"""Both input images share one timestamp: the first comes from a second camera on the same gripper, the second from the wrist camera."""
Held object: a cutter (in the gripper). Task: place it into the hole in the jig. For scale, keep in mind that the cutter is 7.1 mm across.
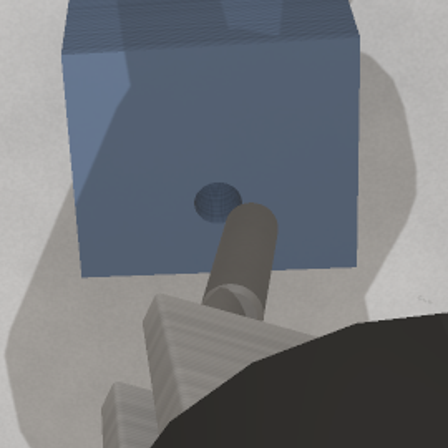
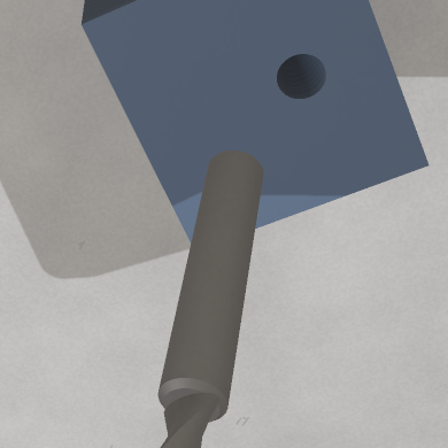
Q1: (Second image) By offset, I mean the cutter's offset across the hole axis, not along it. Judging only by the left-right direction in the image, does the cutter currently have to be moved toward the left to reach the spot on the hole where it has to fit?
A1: No

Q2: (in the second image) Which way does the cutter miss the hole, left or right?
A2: left

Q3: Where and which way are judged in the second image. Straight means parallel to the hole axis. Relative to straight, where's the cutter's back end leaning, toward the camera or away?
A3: It's leaning away from the camera.

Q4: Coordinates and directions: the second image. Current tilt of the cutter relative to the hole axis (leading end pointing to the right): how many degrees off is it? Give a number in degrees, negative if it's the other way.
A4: 14.5

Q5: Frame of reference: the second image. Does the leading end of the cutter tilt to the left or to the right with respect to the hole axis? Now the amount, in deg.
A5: 14.5° right
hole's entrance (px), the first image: (218,203)
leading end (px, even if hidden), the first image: (251,226)
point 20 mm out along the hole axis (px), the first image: (223,271)
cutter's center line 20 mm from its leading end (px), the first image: (241,269)
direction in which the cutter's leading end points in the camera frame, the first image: [0.23, -0.23, 0.95]
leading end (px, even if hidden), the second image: (236,168)
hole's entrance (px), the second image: (301,76)
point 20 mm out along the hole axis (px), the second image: (323,135)
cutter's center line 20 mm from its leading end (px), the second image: (215,280)
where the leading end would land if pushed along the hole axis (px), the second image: (219,84)
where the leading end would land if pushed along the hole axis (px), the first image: (241,135)
